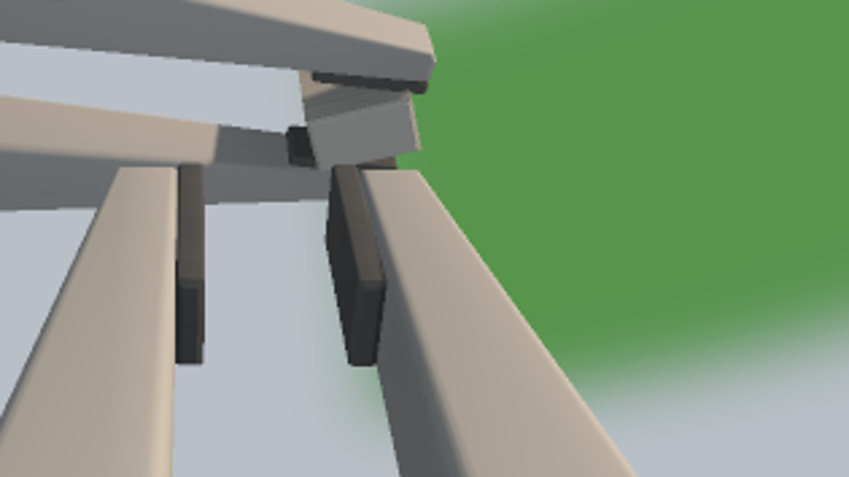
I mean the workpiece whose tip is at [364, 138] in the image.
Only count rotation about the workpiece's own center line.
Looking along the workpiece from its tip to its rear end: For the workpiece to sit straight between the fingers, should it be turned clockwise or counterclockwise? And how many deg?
Clockwise, 24°
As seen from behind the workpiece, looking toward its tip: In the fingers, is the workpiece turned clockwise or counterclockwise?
Clockwise
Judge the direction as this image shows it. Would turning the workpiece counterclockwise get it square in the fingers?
No
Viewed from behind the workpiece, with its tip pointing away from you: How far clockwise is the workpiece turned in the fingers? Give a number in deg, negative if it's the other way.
24
